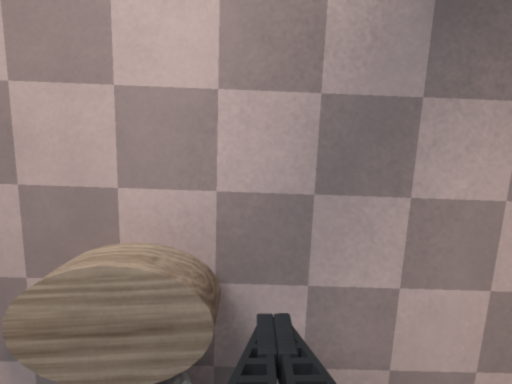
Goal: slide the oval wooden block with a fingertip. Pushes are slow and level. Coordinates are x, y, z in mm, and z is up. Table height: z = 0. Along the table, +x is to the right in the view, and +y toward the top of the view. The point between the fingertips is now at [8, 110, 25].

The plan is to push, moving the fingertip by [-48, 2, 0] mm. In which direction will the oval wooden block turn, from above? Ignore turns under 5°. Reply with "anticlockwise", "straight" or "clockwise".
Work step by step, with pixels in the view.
The push goes from [273, 326] to [176, 322].
In the view, it goes mostly left.
The center of mass is at [123, 311]. Projected to the push's height, it's at [116, 320].
The push's line passes through the center of mass.
Pushing left, through the center of mass, slides it with almost no turn.
Answer: straight
